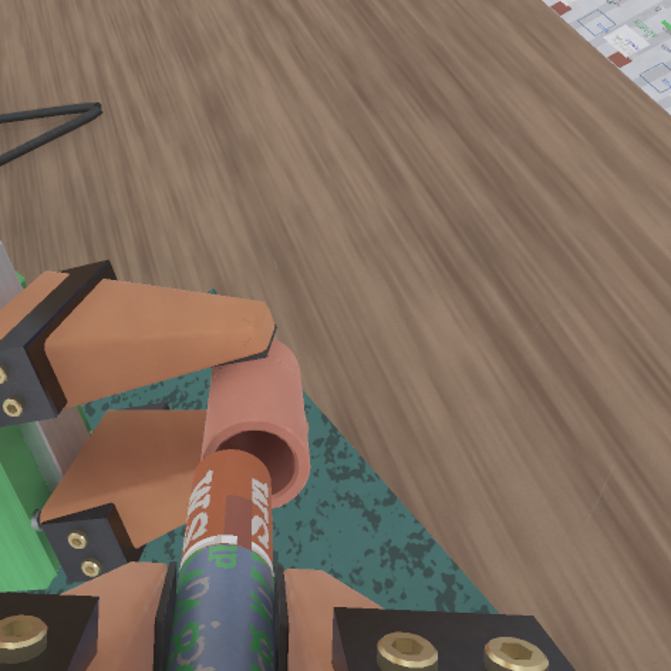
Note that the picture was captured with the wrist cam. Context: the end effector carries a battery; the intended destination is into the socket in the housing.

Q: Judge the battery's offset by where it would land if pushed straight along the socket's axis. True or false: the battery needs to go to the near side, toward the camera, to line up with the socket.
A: True
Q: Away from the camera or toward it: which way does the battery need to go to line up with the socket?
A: toward
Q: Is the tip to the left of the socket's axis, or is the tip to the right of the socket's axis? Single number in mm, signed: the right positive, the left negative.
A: -4.2
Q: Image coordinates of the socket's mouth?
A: [255, 467]
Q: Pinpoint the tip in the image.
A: [231, 481]
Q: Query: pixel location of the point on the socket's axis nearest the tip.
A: [255, 474]
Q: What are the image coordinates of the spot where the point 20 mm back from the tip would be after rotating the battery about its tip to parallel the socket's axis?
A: [227, 564]
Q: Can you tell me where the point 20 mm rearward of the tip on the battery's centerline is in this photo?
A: [227, 564]
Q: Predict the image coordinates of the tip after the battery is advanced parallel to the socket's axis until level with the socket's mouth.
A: [232, 474]
